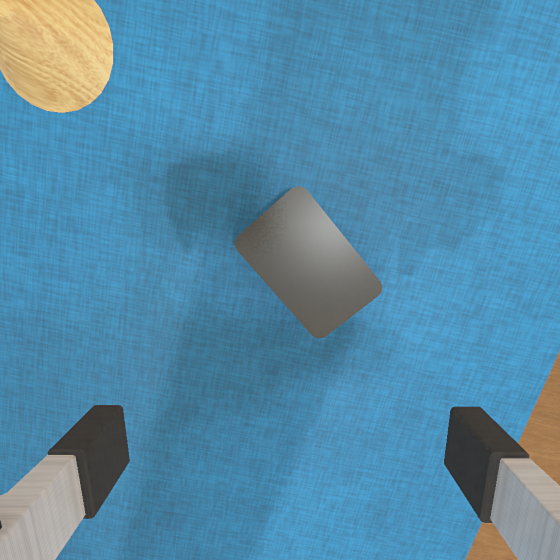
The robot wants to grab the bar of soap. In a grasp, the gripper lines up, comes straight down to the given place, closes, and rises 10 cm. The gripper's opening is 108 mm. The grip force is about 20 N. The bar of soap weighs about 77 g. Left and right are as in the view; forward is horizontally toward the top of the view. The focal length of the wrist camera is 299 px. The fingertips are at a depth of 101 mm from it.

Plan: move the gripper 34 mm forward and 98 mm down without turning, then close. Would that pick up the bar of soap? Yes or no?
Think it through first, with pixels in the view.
Open fingertips: [199, 279] and [369, 278]
Their height above the table: 9 mm
Way in: a finger hits the bar of soap at [377, 278].
Answer: No

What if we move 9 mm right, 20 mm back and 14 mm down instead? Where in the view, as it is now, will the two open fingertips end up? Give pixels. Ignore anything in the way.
[172, 453] and [444, 455]

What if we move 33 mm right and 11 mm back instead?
[225, 463] and [541, 465]
